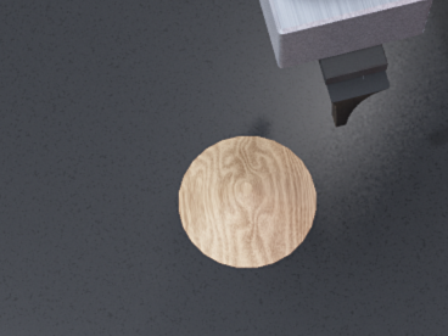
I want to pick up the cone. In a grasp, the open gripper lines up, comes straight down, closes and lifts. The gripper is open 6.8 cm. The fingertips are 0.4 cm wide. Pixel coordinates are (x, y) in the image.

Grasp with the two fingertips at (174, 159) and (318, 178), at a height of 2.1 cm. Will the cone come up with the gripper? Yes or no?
No
